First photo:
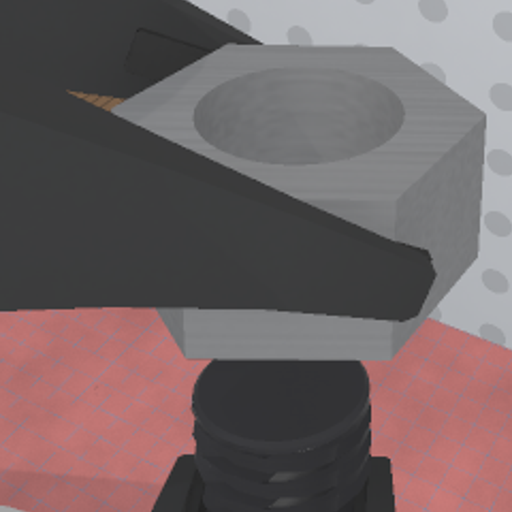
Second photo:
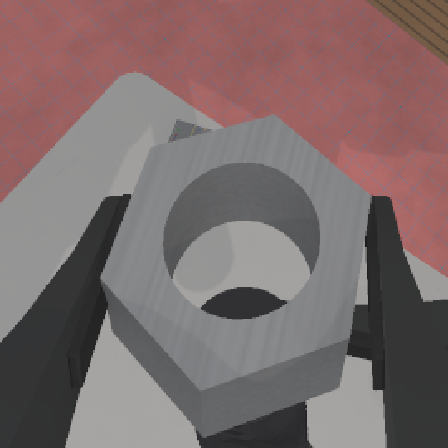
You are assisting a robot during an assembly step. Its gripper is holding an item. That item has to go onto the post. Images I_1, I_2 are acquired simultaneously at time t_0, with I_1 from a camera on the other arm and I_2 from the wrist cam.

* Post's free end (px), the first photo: (281, 383)
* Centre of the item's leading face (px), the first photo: (300, 257)
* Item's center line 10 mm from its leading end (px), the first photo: (300, 173)
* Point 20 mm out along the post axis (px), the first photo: (277, 219)
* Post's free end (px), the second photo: (241, 350)
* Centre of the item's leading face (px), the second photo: (241, 290)
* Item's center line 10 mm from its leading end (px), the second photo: (242, 259)
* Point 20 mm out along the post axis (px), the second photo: (232, 294)
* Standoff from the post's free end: 16 mm
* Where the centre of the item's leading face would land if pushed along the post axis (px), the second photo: (247, 334)
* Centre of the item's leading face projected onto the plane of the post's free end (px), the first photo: (303, 385)

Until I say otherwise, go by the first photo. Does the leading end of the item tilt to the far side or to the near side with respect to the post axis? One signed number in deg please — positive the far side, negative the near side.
+4

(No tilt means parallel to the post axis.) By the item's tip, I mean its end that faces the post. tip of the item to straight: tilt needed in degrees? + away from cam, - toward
-4°

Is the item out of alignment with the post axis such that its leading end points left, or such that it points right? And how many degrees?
Left, 1 degree
